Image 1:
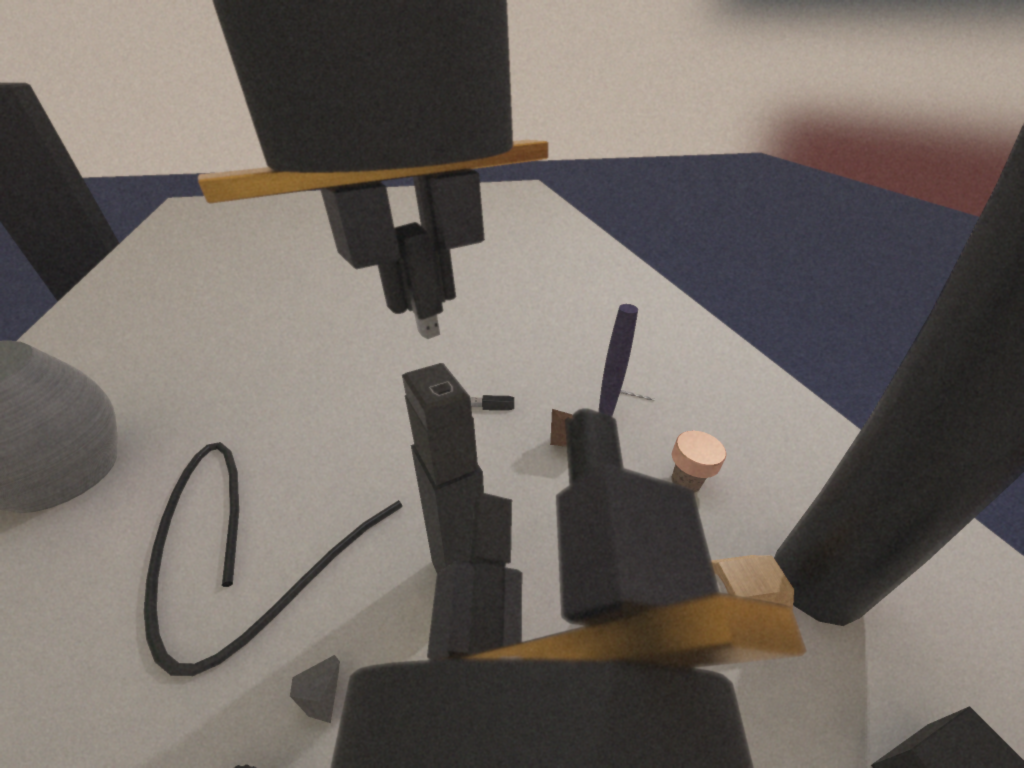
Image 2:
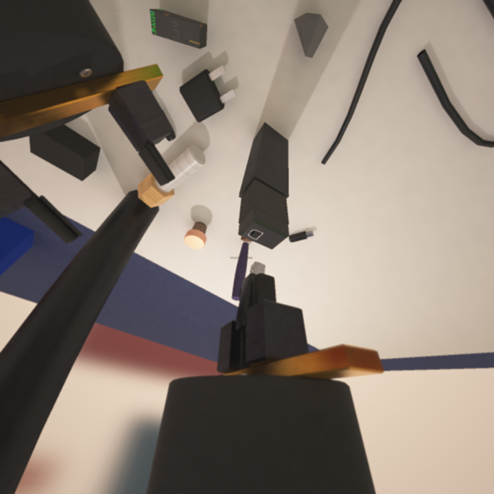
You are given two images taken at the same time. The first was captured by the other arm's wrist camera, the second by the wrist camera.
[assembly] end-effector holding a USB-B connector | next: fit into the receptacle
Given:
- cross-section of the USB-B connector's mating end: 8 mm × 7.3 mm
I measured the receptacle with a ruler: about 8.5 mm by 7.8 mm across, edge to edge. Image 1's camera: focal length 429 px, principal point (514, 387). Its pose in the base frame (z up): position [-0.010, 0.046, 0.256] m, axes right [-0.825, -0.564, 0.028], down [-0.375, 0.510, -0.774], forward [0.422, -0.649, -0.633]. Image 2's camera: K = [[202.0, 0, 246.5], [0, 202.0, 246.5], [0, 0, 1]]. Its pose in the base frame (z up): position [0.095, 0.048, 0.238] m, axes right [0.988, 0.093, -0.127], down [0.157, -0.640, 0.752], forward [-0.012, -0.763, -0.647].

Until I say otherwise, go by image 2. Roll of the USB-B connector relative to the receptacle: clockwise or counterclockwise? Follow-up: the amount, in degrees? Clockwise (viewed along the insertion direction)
3 degrees counterclockwise
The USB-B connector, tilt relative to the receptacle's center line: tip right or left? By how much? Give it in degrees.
5 degrees right
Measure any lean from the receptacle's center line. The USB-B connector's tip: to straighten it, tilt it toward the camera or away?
Toward, by 9°.
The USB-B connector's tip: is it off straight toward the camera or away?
Away, by 9°.
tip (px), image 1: (430, 332)
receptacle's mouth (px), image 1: (442, 388)
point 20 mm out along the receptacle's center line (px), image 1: (436, 350)
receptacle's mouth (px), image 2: (254, 234)
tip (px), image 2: (257, 265)
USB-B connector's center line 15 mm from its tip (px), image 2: (255, 283)
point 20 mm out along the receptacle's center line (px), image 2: (254, 256)
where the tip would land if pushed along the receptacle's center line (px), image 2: (258, 234)
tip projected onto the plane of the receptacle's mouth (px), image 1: (438, 386)
